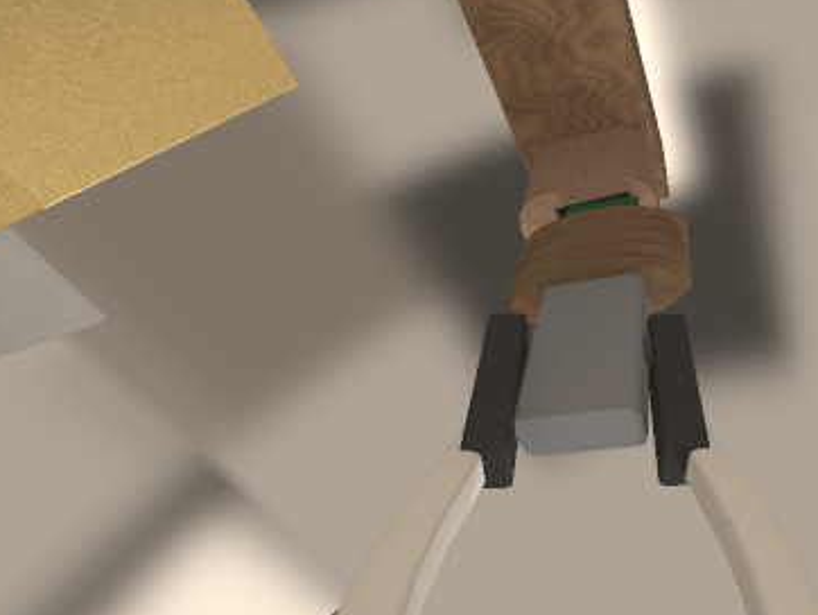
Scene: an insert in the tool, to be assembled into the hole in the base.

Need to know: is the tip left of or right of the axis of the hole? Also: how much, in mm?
2.9 mm right
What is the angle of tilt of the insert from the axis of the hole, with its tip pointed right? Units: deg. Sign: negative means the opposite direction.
2
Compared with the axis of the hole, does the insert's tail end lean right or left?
left
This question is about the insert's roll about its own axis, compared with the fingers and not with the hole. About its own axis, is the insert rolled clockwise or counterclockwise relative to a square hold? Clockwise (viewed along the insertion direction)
counterclockwise
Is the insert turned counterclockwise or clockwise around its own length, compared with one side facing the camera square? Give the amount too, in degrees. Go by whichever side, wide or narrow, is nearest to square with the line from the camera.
20 degrees counterclockwise
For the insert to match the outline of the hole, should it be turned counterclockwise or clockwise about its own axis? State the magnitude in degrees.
2 degrees counterclockwise
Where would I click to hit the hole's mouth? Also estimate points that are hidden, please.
(597, 217)
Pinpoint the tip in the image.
(606, 215)
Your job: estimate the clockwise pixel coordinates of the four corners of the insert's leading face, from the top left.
(569, 207), (636, 195), (643, 224), (578, 234)
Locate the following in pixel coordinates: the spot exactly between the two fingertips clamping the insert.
(587, 333)
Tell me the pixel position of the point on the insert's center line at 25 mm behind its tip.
(600, 264)
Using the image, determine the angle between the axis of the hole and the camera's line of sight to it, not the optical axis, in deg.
32
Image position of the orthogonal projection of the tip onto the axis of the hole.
(597, 218)
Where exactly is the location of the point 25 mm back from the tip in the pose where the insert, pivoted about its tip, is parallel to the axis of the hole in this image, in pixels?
(604, 264)
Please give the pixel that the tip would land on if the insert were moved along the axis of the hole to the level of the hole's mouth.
(606, 214)
